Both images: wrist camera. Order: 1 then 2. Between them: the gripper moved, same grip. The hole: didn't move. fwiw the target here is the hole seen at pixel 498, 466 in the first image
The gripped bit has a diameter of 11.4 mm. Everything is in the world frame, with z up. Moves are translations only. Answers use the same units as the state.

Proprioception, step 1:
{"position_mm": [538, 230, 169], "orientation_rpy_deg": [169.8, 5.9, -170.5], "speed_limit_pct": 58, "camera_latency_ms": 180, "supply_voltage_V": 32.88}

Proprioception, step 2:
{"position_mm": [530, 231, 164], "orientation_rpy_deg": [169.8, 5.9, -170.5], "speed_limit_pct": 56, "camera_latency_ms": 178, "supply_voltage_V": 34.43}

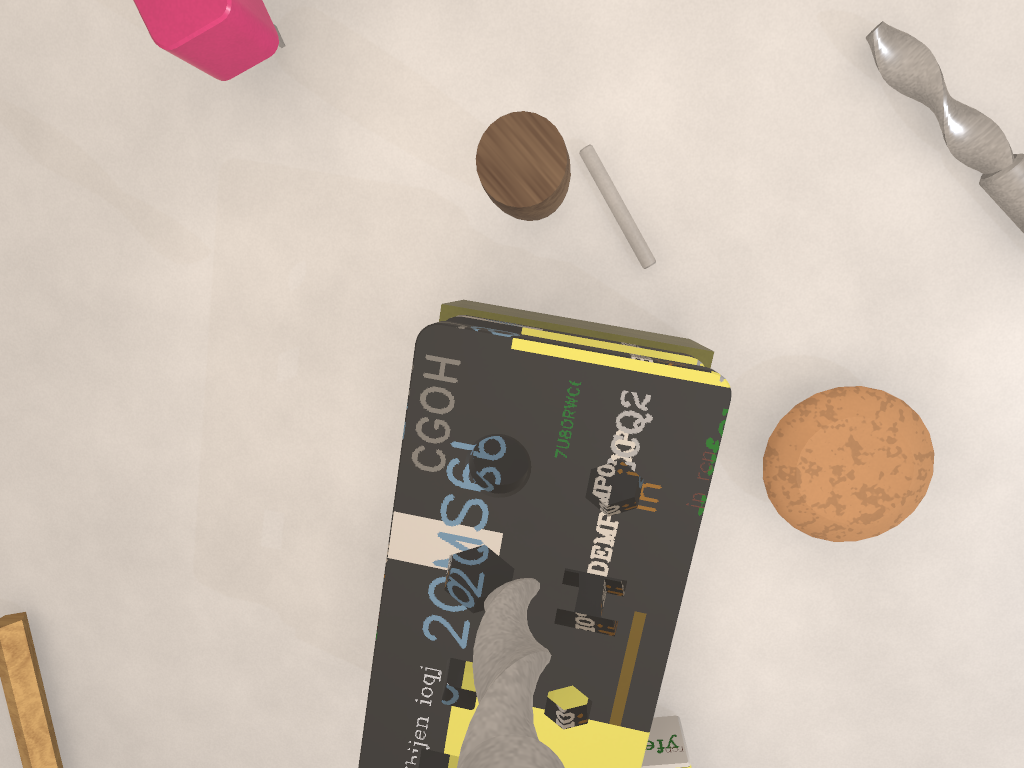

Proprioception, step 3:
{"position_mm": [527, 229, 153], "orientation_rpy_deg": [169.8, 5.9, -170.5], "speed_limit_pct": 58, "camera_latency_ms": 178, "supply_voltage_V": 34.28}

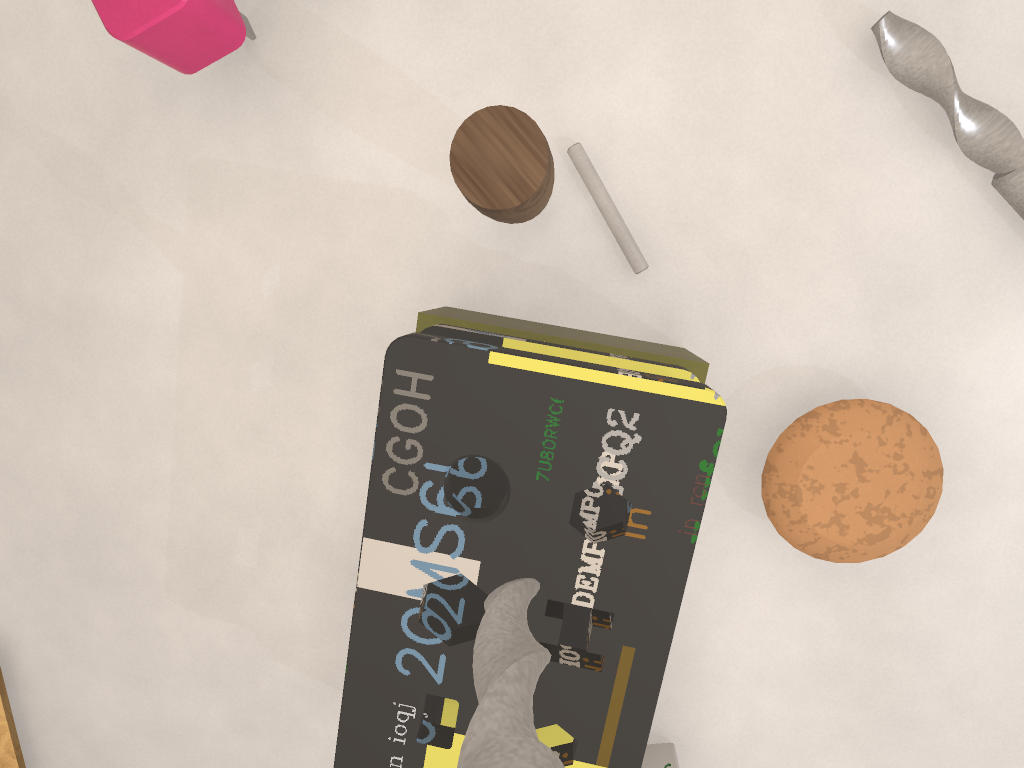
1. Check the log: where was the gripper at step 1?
[538, 230, 169]
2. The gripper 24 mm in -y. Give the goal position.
[527, 205, 153]
